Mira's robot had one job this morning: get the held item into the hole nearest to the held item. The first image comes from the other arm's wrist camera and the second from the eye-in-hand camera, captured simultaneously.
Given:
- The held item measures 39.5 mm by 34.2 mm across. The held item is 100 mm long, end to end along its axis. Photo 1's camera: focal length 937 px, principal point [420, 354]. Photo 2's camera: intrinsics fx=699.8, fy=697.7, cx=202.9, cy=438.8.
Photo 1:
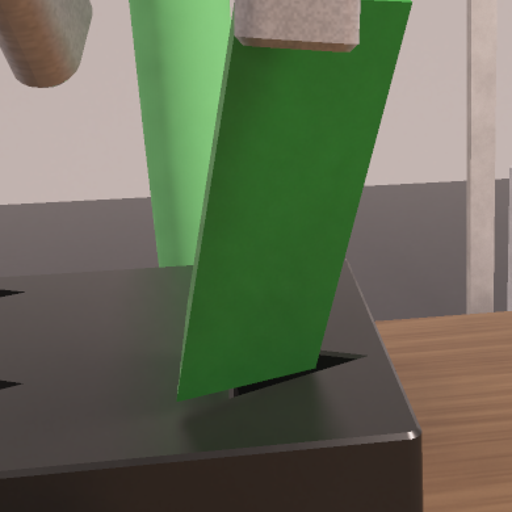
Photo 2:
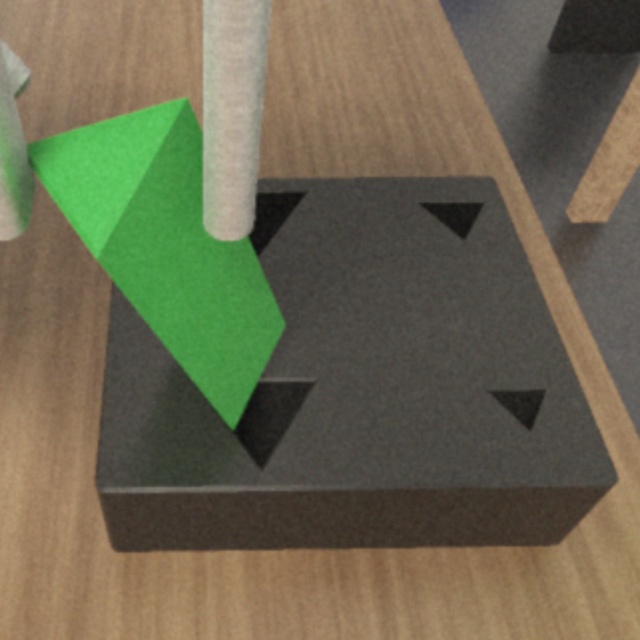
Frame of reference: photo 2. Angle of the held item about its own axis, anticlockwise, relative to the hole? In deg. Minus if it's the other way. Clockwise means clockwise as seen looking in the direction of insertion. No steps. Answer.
-1

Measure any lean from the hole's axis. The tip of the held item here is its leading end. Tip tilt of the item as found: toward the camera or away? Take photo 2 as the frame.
As found, the tip is tilted 16° away from the camera.

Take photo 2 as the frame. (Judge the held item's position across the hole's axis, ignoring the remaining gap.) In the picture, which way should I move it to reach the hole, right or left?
right

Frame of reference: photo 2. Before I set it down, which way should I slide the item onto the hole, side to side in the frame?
Right

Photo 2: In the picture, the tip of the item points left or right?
right

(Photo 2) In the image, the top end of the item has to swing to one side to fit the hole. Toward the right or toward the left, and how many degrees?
Toward the right, 17°

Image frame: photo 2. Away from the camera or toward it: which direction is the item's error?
Away from the camera.

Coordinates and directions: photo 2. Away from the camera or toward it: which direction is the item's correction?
Toward the camera.
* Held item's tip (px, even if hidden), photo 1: [226, 360]
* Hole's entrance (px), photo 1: [276, 363]
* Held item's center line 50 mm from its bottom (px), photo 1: [259, 190]
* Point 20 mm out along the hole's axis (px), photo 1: [271, 291]
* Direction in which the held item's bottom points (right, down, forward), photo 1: [-0.27, 0.77, 0.58]
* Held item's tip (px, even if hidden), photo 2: [230, 367]
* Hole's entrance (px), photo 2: [257, 407]
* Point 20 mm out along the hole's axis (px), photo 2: [261, 367]
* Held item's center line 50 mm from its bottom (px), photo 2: [178, 288]
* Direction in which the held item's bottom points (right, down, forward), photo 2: [0.31, 0.33, 0.89]
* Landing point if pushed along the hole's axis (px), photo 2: [229, 377]
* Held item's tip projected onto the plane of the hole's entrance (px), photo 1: [228, 378]
